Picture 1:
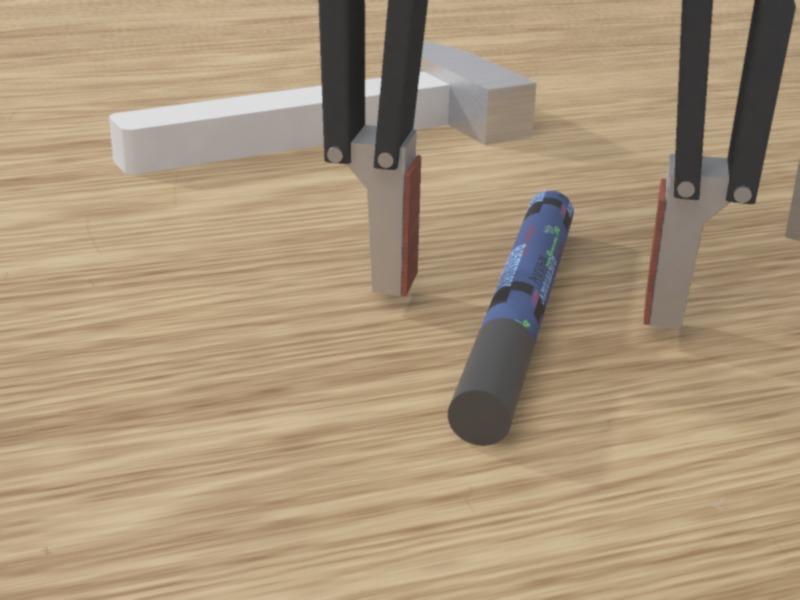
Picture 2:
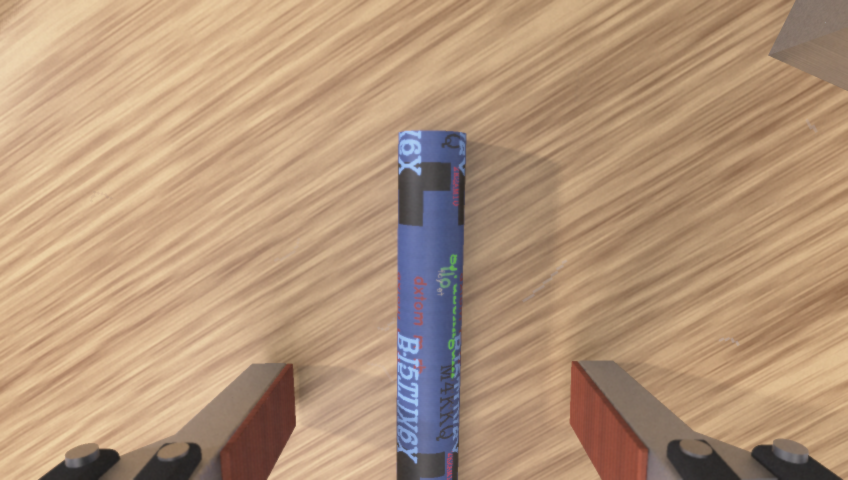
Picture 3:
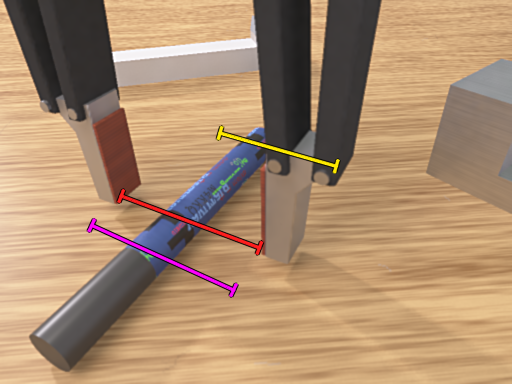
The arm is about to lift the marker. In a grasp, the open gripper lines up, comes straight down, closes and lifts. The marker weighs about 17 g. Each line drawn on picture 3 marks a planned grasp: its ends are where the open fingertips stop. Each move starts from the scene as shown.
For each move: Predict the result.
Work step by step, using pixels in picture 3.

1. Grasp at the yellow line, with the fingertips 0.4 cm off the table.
Open fingertips: (220, 133) and (336, 166)
Way in: clear.
The fingers overlap it by 1.3 cm from their tips.
Width at the pads: 1.5 cm
Once gripped, the pads press on it head-on.
Weight: about 17 g
Center of mass: (185, 217), 6.9 cm horizontally from the middle of where it's gripped
The pads can hold that.
Answer: It's held firmly, and lifts cleanly.

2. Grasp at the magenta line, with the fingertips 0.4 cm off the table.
Open fingertips: (91, 225) and (233, 290)
Way in: clear.
The fingers overlap it by 1.2 cm from their tips.
Width at the pads: 1.5 cm
Once gripped, the pads press on it head-on.
Weight: about 17 g
Center of mass: (185, 217), 2.0 cm horizontally from the middle of where it's gripped
The pads can hold that.
Answer: It's held firmly, and lifts cleanly.
